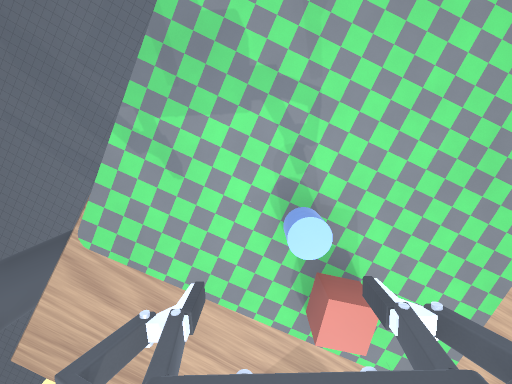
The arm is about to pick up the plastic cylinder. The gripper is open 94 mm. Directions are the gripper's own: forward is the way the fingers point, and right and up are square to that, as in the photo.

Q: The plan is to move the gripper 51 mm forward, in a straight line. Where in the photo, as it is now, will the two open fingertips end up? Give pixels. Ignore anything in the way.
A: [219, 255] and [336, 251]

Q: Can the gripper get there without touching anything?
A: Yes

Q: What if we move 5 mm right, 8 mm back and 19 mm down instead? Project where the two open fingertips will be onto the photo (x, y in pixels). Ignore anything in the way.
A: [213, 327] and [376, 323]

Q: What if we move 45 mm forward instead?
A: [217, 258] and [338, 254]

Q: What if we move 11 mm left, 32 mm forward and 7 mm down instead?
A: [200, 275] and [328, 271]
